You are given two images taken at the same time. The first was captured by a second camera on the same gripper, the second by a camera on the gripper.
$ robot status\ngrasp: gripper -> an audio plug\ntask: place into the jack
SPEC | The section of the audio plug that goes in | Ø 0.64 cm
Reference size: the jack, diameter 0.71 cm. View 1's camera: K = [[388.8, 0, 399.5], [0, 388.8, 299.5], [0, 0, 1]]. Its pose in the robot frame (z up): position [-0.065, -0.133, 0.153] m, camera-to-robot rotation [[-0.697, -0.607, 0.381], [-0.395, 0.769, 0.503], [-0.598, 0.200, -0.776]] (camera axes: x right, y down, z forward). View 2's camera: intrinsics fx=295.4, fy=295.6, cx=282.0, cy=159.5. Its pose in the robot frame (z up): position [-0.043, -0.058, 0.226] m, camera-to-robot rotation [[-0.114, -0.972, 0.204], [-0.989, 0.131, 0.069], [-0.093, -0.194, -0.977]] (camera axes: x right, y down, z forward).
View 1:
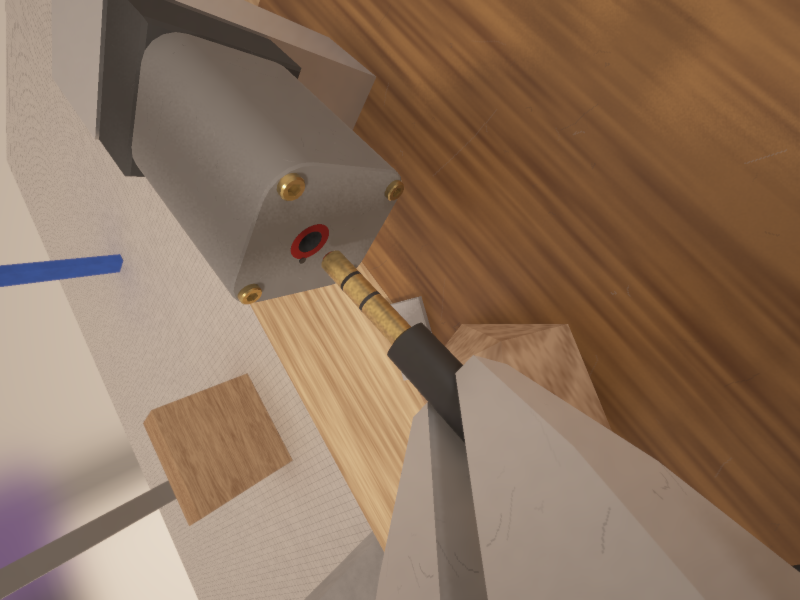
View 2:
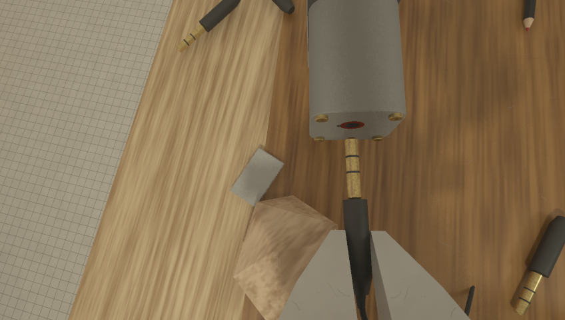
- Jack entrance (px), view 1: (310, 241)
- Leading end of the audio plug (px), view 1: (329, 257)
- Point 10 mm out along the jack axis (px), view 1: (332, 267)
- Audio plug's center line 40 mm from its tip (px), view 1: (434, 371)
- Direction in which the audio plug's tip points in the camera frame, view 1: [-0.66, -0.68, 0.32]
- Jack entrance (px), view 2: (352, 125)
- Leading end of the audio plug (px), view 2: (351, 138)
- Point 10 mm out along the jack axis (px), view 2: (352, 145)
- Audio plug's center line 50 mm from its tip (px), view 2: (357, 243)
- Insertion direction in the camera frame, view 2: [0.01, -0.98, 0.19]
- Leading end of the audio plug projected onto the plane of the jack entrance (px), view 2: (350, 126)
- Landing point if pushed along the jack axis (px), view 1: (316, 242)
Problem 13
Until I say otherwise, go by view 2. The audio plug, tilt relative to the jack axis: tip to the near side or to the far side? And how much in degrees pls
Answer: 0 deg
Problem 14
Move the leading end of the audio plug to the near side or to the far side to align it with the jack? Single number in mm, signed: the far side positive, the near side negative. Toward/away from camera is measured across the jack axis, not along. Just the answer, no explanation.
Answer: -2.1
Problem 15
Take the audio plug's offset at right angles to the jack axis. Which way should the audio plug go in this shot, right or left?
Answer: It should go right.
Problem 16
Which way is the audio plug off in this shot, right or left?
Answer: It's off to the left.
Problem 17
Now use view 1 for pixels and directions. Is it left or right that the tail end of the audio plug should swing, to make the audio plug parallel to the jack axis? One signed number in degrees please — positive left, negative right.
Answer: 1
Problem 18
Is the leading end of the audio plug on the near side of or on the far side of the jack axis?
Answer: Far side
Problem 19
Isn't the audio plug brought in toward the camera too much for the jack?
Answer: No
